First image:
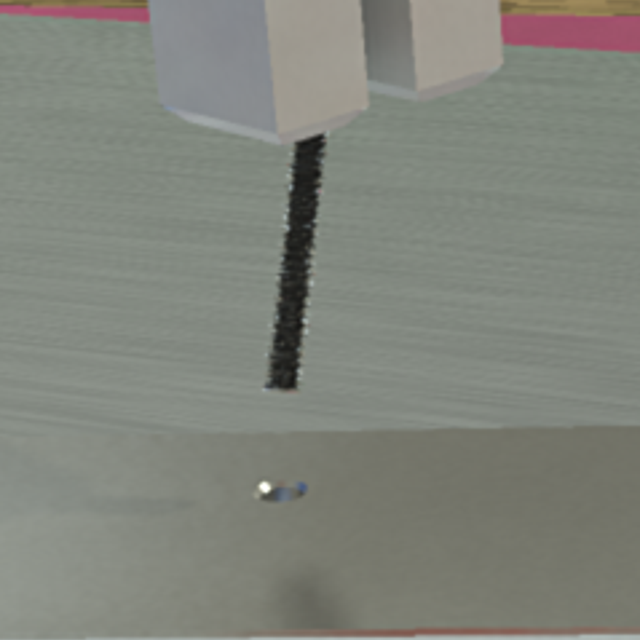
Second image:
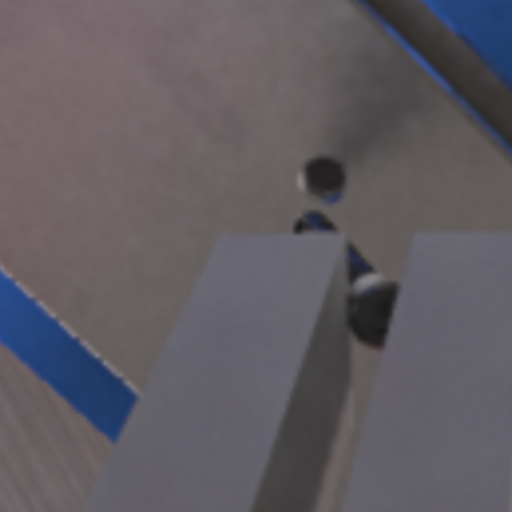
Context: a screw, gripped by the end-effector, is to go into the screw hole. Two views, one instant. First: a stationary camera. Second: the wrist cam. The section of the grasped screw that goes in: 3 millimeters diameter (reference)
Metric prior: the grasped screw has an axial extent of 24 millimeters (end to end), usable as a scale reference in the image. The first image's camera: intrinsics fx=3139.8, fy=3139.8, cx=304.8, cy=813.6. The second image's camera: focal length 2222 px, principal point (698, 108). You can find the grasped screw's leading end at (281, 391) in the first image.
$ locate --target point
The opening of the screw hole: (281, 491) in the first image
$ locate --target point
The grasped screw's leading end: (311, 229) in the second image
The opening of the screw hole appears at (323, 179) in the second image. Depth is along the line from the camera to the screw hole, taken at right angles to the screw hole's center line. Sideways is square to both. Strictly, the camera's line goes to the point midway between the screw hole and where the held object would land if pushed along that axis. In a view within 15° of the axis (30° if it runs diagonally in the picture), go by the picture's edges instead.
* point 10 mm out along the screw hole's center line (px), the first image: (269, 363)
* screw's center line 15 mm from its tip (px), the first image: (305, 181)
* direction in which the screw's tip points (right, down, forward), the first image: [-0.12, 0.97, 0.20]
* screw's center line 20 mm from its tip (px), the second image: (372, 301)
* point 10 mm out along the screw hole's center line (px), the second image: (306, 225)
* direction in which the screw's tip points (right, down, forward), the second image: [-0.36, -0.19, 0.91]
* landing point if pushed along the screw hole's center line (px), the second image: (325, 192)
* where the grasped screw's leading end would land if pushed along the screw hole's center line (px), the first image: (290, 494)
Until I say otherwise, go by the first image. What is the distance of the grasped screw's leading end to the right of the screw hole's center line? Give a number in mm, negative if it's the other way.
0.7
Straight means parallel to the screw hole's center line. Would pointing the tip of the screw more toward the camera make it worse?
Yes
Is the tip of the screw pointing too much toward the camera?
Yes
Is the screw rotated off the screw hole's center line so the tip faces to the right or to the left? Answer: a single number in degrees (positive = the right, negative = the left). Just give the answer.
-12
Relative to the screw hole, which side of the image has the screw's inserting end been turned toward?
Left
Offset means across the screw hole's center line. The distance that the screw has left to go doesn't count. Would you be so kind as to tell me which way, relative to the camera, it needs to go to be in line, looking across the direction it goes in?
Away from the camera
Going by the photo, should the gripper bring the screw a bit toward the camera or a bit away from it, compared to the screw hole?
A bit away from the camera, 0.8 mm.
